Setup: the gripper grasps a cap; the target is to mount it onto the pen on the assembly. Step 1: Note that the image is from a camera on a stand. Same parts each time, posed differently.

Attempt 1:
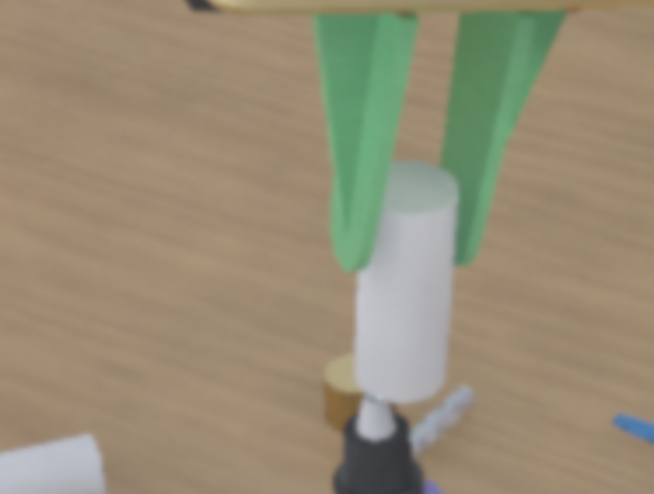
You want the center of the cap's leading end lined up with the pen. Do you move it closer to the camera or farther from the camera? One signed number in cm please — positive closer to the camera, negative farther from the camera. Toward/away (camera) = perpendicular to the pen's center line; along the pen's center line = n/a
+0.13
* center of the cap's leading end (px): [399, 375]

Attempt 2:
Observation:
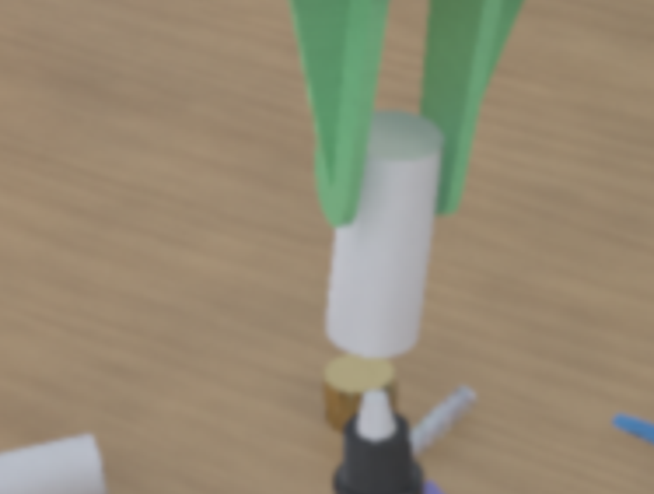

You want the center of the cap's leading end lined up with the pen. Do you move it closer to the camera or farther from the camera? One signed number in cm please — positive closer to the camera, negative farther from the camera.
0.00
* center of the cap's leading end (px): [371, 331]

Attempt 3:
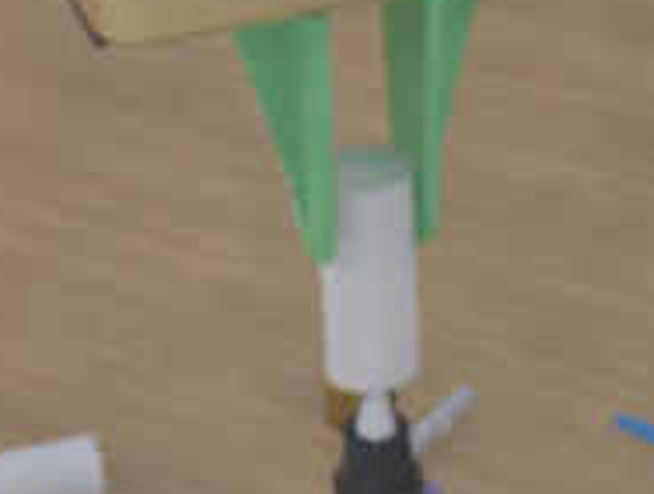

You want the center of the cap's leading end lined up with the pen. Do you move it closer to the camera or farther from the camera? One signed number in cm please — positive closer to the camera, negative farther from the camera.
0.00
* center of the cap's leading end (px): [373, 366]

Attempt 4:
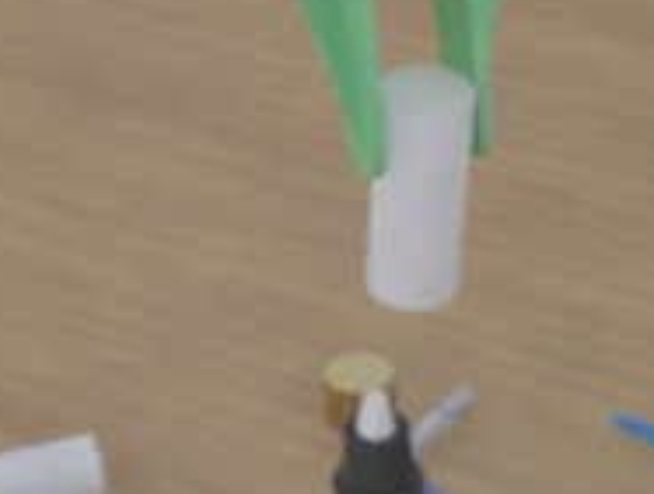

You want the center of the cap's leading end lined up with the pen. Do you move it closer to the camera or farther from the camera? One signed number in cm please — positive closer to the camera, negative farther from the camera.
+1.24
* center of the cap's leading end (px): [411, 284]

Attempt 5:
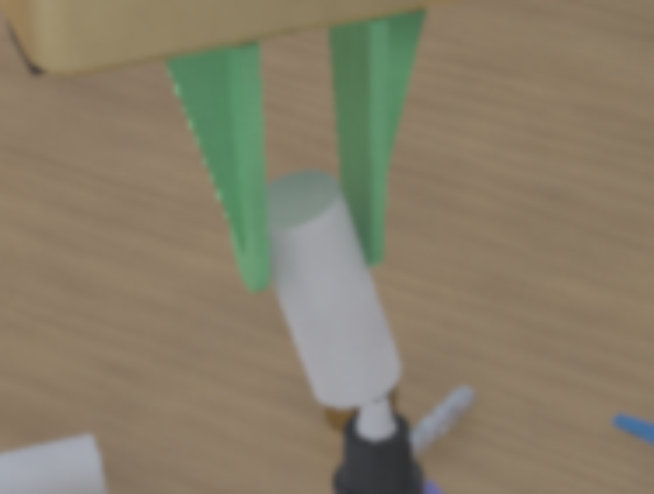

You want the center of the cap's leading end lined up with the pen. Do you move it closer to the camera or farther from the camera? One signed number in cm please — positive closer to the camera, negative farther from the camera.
-0.07
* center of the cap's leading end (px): [357, 378]

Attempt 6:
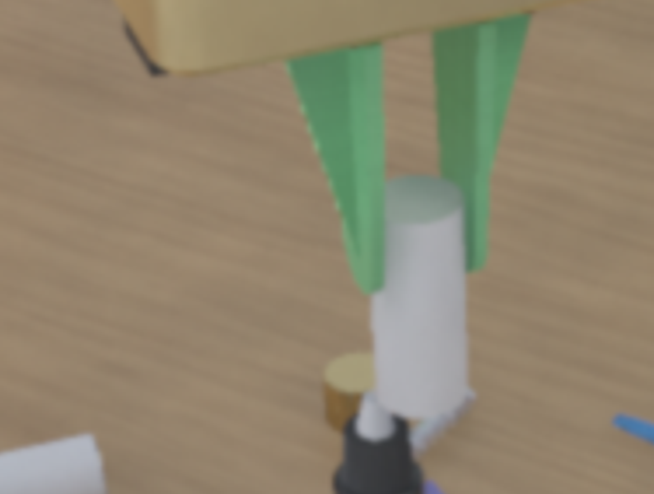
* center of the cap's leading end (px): [421, 392]

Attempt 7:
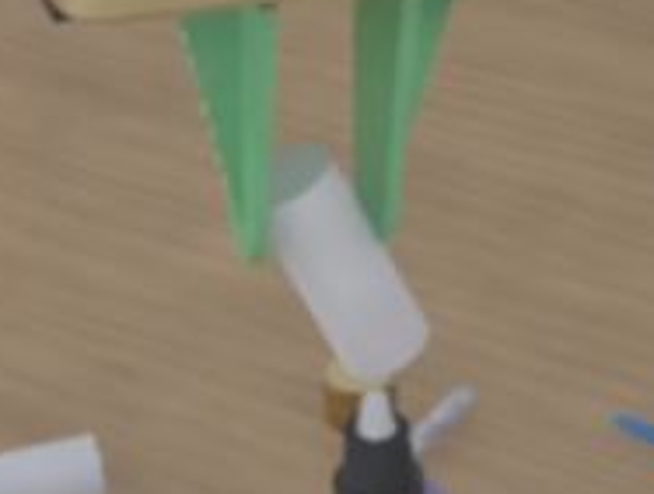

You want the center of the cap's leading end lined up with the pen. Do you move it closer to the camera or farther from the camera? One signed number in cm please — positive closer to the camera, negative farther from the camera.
-0.34
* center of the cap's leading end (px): [386, 346]

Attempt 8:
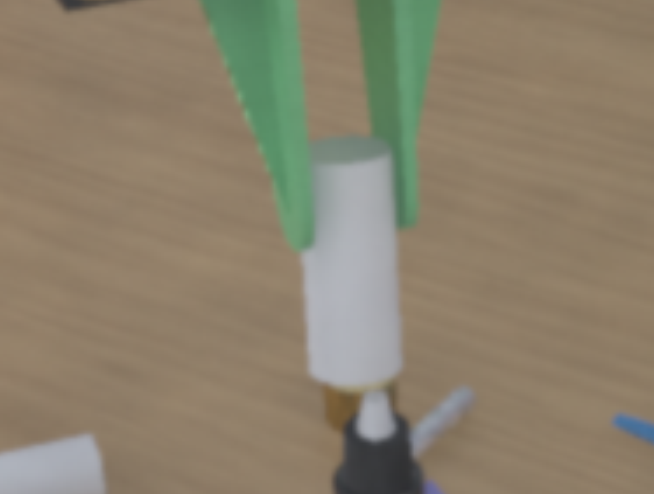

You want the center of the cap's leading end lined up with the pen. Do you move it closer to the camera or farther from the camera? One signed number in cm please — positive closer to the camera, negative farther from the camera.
-0.35
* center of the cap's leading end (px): [355, 368]
